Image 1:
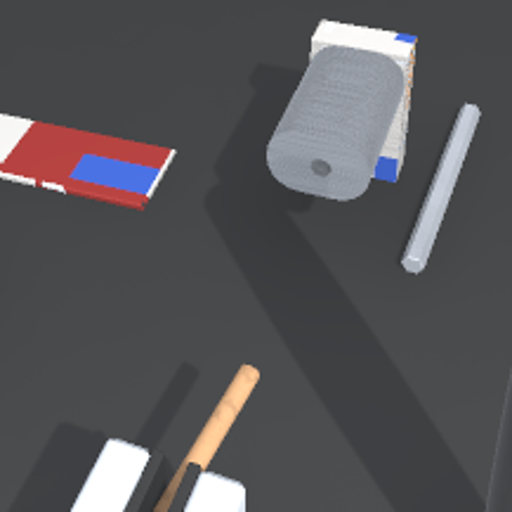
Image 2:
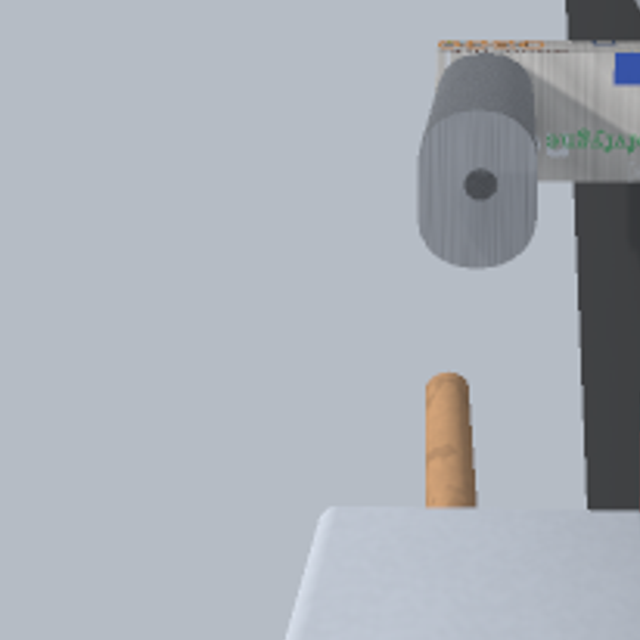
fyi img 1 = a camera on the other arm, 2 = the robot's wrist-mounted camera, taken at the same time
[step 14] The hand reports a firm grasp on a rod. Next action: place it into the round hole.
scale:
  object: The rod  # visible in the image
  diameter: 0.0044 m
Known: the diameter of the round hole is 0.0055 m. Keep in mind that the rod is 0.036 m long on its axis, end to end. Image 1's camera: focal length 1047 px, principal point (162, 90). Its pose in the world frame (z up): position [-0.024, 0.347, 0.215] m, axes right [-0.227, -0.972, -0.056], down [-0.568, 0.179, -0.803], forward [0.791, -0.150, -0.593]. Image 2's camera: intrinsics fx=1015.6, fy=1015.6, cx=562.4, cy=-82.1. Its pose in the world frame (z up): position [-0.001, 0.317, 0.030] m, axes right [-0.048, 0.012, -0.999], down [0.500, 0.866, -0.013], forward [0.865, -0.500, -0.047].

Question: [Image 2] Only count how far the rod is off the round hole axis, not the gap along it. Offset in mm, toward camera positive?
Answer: 4 mm

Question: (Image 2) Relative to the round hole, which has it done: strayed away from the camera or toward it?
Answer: toward

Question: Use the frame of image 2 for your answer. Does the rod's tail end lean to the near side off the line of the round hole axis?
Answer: no

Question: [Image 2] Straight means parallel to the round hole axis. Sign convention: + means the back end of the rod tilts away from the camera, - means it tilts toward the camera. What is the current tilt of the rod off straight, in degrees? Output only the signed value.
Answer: +8

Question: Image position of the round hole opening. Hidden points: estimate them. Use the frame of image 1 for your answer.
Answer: (320, 168)

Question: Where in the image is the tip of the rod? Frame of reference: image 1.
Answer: (250, 371)

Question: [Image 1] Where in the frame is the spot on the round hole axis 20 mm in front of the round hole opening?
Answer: (298, 218)

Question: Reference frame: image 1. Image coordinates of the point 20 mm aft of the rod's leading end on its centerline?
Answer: (203, 449)

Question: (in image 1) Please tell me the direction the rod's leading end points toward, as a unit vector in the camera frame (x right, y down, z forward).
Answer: [0.51, -0.60, 0.61]

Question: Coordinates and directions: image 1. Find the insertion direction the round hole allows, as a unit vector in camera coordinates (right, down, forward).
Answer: [0.39, -0.56, 0.73]

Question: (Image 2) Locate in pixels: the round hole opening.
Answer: (480, 185)

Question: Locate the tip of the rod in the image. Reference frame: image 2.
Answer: (447, 390)

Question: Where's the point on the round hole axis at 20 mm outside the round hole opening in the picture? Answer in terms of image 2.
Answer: (475, 234)

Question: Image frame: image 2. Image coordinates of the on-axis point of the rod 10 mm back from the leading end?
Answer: (450, 466)

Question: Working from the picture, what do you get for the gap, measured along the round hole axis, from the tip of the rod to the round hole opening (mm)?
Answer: 68

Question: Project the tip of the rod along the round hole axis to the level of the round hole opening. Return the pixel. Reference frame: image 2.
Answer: (474, 160)

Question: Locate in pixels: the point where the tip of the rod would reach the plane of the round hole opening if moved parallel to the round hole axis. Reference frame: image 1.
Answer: (337, 168)
